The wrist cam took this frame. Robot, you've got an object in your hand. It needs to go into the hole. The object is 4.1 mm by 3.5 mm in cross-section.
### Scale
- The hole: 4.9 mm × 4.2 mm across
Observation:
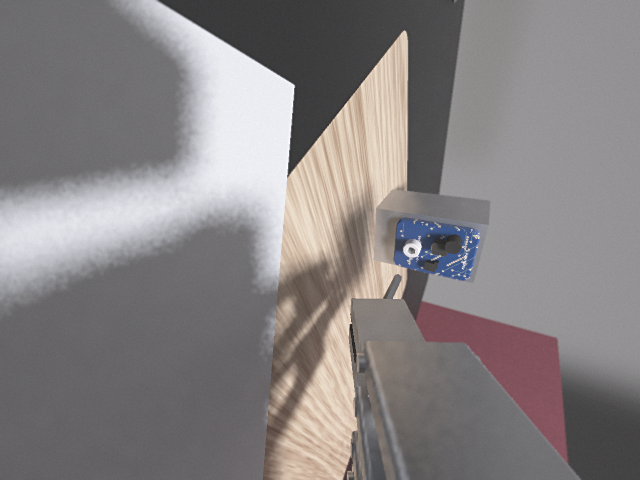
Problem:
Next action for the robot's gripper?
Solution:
It's lined up and straight, so slide it straight in.
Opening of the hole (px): (410, 250)
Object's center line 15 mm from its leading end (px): (389, 294)
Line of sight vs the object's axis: 38°
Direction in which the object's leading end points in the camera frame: [0.47, -0.45, 0.76]
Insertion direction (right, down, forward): [0.47, -0.46, 0.75]
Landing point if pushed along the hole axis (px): (410, 250)
